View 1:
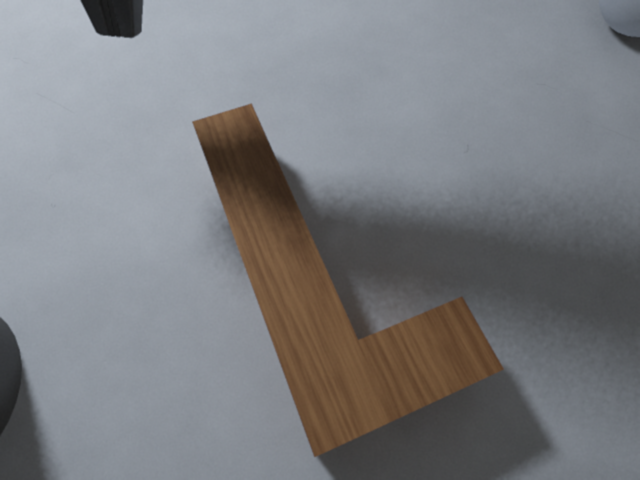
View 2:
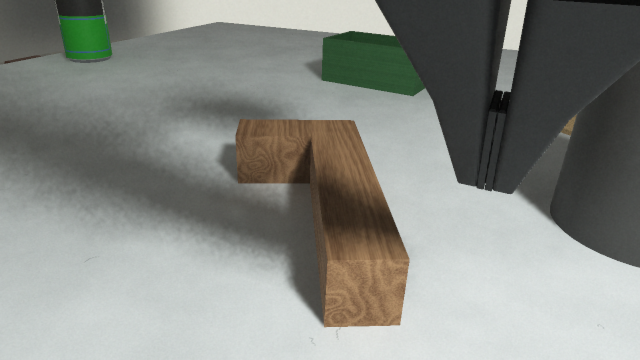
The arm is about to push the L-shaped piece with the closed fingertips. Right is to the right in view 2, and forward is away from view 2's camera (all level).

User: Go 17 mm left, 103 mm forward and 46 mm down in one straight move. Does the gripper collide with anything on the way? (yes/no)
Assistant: yes
